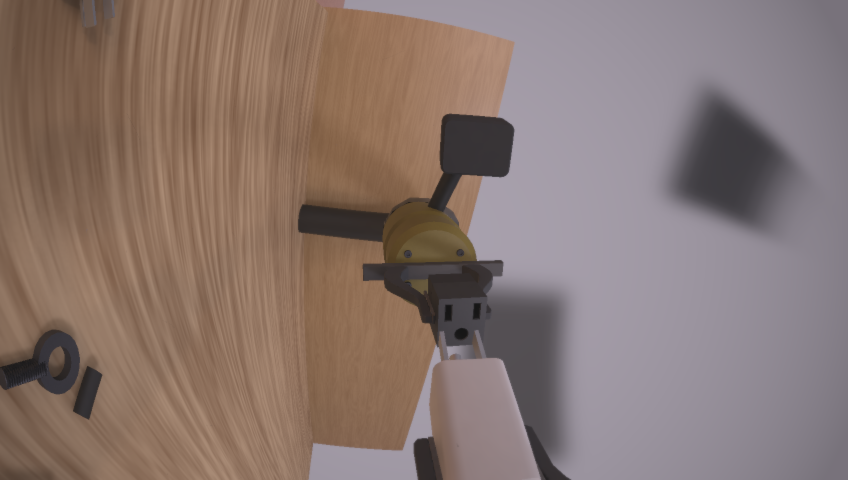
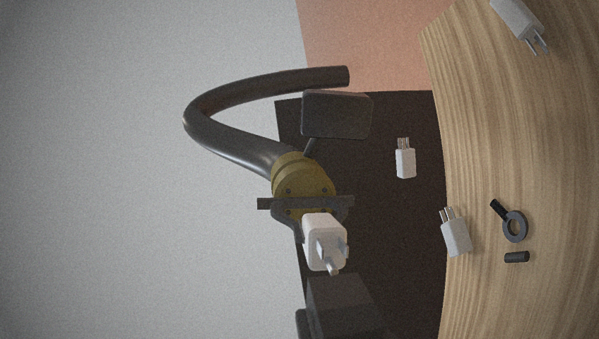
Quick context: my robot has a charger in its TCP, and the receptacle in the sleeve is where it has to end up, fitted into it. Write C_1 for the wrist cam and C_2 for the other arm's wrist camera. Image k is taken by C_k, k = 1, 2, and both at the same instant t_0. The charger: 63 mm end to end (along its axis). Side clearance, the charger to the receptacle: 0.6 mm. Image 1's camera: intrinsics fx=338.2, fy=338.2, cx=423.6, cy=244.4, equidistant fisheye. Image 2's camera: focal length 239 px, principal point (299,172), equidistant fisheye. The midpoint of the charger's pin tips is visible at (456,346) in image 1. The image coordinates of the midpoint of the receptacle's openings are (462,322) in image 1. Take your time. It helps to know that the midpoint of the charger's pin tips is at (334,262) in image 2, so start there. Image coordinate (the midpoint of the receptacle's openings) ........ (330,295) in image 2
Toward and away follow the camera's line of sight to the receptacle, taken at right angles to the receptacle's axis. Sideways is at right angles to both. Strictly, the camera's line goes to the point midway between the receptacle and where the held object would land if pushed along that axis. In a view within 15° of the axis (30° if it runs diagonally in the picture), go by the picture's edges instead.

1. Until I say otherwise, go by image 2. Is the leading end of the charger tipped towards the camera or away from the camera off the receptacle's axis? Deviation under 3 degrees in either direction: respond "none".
Towards

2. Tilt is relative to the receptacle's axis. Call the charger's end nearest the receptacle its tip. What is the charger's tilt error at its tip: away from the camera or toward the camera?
The tip is off by 13° toward the camera.

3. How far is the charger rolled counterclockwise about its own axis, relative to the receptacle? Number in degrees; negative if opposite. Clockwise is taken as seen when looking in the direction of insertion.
0
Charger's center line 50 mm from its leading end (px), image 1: (481,466)
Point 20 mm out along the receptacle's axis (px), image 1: (474,346)
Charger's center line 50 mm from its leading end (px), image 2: (319,234)
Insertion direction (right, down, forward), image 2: [0.13, 0.26, -0.96]
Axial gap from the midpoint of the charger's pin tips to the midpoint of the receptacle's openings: 22 mm
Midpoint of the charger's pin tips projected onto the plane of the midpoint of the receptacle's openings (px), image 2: (347,290)
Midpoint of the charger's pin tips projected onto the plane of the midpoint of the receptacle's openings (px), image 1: (445,320)

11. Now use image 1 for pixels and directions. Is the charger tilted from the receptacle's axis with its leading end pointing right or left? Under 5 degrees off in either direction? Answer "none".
Right

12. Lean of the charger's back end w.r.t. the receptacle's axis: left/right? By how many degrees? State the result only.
Left, 8 degrees
